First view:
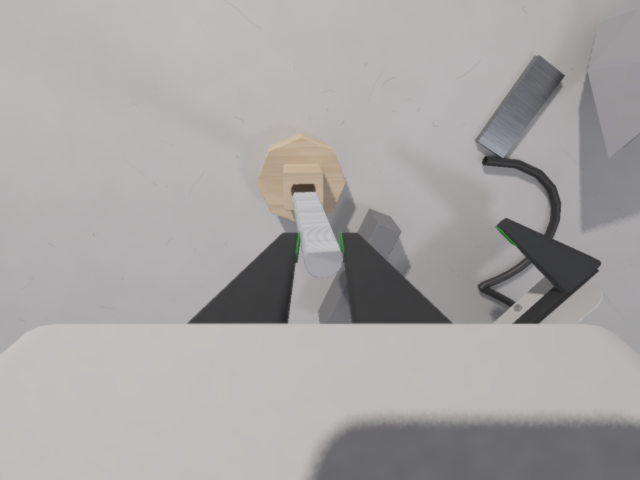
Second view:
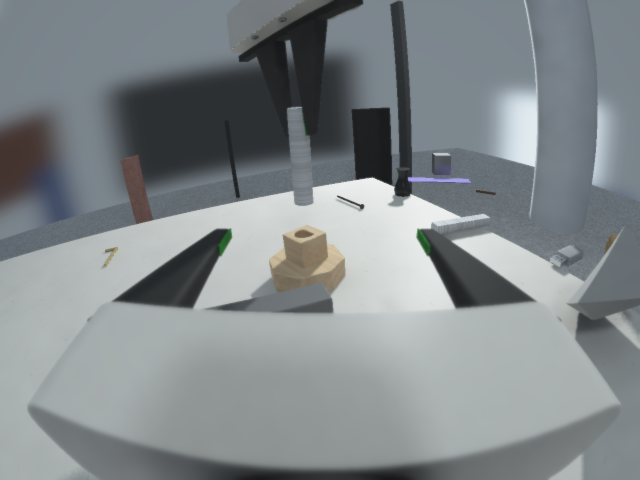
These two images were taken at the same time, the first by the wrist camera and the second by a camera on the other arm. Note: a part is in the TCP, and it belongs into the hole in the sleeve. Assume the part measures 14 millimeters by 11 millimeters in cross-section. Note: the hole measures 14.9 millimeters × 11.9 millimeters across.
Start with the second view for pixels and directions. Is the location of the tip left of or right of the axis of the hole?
right
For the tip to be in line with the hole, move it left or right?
left
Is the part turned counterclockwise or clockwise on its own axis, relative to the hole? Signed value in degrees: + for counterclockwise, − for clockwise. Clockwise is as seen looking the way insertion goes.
0
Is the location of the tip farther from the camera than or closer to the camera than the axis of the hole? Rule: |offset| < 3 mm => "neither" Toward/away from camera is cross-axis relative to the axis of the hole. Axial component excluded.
neither
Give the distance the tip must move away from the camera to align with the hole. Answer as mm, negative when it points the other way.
-1.6
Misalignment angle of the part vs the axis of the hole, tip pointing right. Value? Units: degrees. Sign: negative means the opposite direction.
-2
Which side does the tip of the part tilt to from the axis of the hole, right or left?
left
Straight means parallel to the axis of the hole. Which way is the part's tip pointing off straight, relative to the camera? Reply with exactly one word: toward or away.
away
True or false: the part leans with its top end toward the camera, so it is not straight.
True
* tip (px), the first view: (305, 199)
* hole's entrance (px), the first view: (303, 191)
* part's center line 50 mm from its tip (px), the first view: (317, 240)
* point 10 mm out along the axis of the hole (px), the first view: (304, 196)
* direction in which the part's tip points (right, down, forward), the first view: [-0.14, -0.44, 0.89]
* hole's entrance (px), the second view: (304, 233)
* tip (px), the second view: (304, 202)
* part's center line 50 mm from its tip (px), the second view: (299, 132)
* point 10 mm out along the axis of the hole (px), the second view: (302, 220)
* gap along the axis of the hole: 23.0 mm
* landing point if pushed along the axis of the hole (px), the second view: (307, 232)
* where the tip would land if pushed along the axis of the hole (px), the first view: (303, 186)
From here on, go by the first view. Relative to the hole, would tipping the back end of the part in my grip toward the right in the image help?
No
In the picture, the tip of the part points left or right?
left
